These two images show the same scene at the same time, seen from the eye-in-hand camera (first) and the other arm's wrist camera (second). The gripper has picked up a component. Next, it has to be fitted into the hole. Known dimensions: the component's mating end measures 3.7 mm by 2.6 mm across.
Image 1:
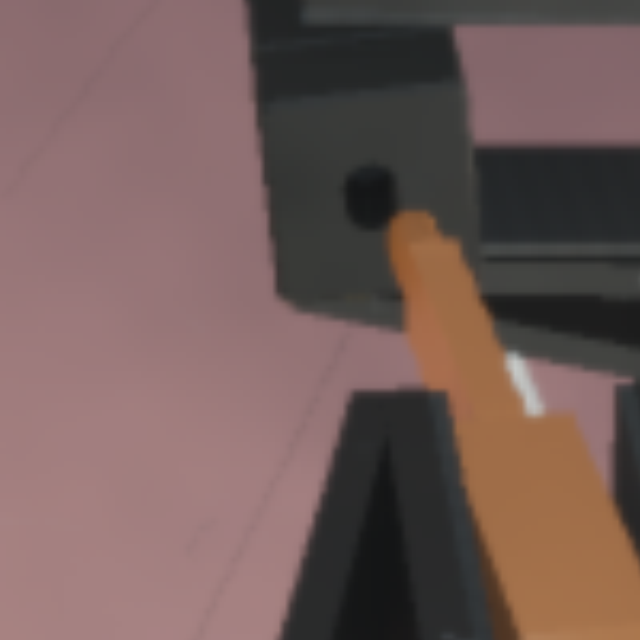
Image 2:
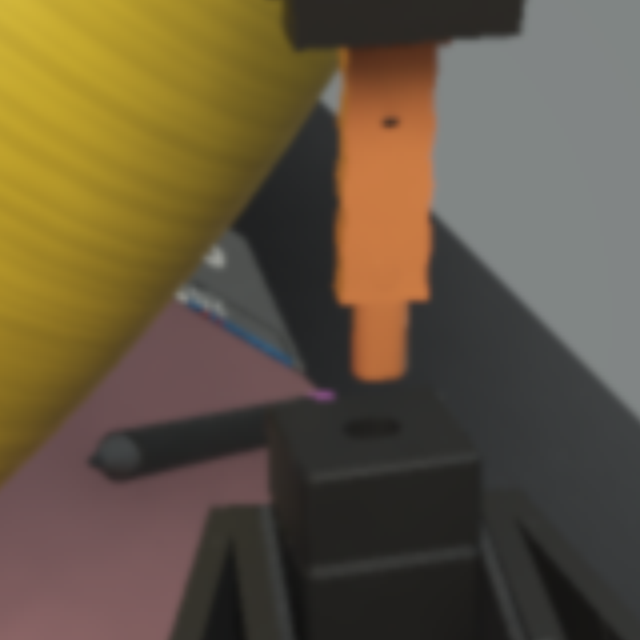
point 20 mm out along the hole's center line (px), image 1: [401, 378]
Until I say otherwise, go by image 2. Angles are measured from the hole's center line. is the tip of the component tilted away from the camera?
yes
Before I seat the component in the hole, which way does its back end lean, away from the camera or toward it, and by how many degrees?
Toward the camera, by 5 degrees.
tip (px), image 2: [378, 370]
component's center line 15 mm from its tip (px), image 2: [384, 173]
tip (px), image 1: [411, 238]
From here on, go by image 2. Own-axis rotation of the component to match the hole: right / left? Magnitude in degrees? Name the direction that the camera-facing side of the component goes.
right, 5 degrees
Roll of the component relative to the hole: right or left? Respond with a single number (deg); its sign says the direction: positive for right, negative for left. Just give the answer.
-5
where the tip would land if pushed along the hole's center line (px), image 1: [403, 193]
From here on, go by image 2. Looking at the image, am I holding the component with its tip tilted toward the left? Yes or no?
Yes
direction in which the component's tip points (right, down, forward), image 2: [0.01, 0.87, 0.49]
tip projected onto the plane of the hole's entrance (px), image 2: [378, 438]
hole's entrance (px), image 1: [371, 197]
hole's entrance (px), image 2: [371, 427]
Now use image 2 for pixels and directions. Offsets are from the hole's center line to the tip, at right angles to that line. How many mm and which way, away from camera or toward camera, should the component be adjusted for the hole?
1.7 mm away from the camera.
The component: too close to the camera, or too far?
Too close
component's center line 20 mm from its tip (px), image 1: [484, 422]
